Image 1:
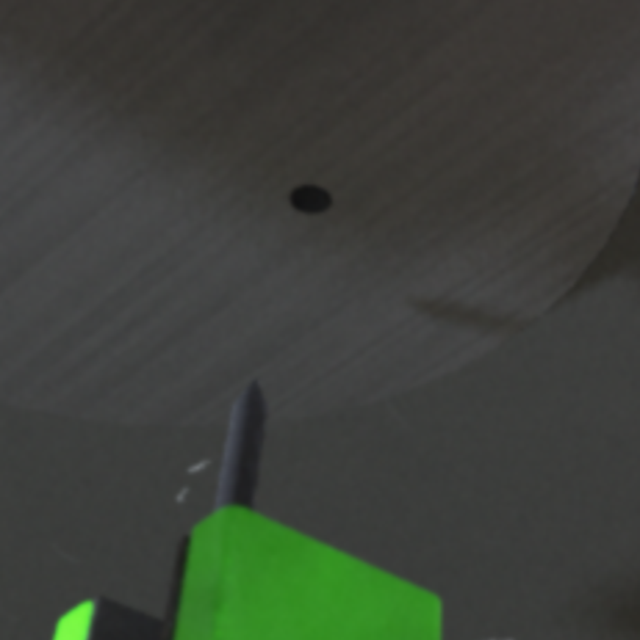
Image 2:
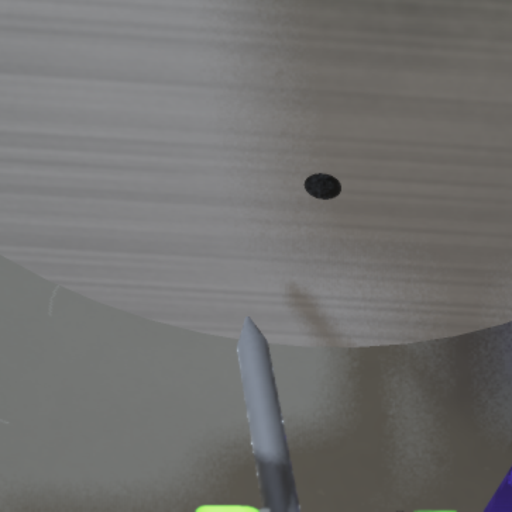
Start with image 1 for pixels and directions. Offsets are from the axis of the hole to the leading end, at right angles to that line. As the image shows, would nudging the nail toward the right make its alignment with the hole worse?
No
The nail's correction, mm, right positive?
2.4 mm
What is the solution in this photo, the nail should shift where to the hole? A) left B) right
B
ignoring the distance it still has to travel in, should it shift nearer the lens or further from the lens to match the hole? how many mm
nearer the lens, 3.7 mm
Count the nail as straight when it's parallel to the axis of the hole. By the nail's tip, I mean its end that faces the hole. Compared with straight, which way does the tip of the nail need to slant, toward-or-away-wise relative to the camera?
Toward the camera
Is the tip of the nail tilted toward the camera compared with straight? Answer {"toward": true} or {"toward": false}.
{"toward": false}
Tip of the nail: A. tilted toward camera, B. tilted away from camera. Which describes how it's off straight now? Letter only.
B
